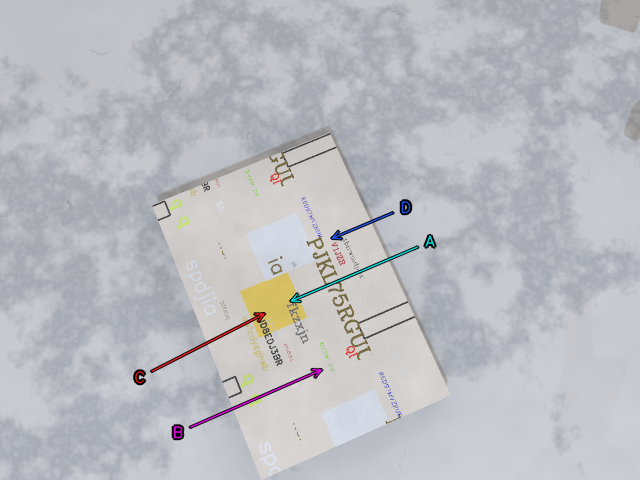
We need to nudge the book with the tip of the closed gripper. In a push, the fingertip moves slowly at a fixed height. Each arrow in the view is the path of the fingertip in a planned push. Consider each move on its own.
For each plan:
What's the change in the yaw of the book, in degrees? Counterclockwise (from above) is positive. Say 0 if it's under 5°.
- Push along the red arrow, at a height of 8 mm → 0
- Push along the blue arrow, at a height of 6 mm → 10
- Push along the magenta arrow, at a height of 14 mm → 28
